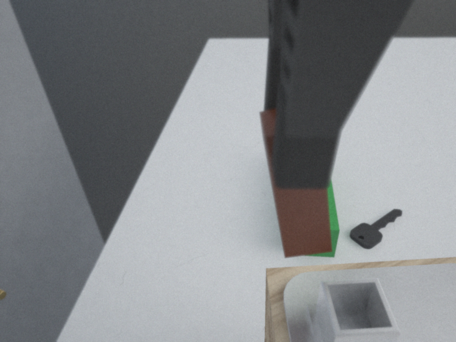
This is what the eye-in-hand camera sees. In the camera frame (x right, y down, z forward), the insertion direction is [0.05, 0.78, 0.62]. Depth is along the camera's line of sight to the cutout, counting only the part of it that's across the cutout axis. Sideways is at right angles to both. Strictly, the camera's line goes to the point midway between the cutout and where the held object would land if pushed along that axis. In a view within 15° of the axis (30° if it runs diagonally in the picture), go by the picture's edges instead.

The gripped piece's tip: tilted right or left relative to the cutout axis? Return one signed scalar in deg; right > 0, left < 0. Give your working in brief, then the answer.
Tip at (304, 238)
10 mm back along its center line: (300, 209)
If it were straight, that would be at (307, 211)
The difference has a component of 7.0 px left
At about 4.08 px/mm, that's 7.0 / 4.08 = 1.7 mm
Its rear end leans asin(1.7 / 10) = 10° that way, so its tip points right
Final answer: 10

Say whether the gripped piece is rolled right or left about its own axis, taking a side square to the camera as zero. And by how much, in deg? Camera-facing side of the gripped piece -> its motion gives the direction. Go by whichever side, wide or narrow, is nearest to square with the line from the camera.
right, 4°

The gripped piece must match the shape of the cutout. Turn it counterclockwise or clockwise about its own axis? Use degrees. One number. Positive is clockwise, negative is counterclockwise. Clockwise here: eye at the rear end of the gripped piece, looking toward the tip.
-2

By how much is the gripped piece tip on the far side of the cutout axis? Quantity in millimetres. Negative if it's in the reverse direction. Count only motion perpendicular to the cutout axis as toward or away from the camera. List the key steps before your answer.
Tip at (304, 238), cutout at (358, 304)
Gap along the axis ≈ 7.4 mm
Pushed straight in, it lands at (302, 255)
Its miss has a component of 32.9 px away from the camera
Scale that way ≈ 3.14 px/mm
Offset = 32.9 / 3.14 = 10.5 mm
Final answer: 10.5
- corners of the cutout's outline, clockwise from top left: (327, 284), (374, 282), (392, 327), (340, 330)
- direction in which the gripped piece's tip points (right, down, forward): [0.21, 0.81, 0.55]
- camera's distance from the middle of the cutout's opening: 10.2 cm
